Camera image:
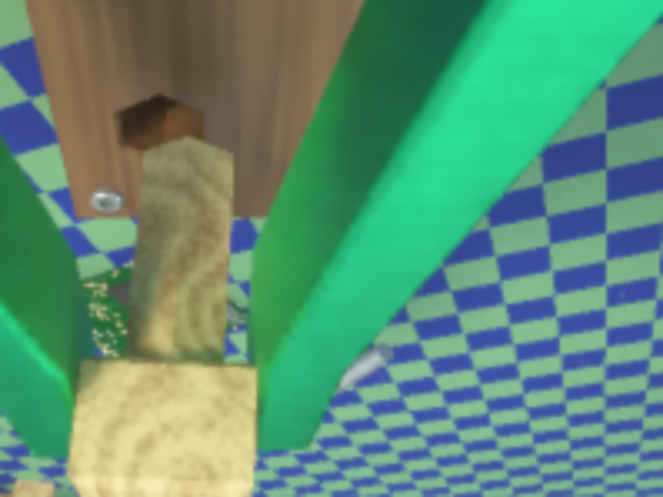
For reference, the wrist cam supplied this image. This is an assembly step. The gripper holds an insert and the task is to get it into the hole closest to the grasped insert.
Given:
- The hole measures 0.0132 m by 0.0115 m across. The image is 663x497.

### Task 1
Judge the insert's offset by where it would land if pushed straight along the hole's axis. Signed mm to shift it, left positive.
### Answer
3.9 mm

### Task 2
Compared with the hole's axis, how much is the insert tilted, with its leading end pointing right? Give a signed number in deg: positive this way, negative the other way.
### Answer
3

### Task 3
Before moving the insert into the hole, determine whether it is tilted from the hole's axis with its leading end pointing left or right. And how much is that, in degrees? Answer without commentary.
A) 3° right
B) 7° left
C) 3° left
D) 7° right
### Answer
A

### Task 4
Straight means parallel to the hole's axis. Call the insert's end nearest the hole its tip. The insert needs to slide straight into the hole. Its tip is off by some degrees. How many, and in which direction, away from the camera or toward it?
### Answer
5 degrees, toward the camera.

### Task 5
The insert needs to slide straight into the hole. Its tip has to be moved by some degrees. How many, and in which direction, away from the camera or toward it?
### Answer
5 degrees, away from the camera.

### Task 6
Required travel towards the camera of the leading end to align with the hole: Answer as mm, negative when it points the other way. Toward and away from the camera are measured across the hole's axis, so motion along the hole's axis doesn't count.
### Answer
-4.3
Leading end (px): (190, 165)
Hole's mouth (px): (161, 131)
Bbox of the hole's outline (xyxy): [118, 99, 203, 161]
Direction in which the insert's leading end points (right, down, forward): [0.04, -0.90, 0.43]
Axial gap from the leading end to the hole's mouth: 9.2 mm
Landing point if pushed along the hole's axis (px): (191, 111)
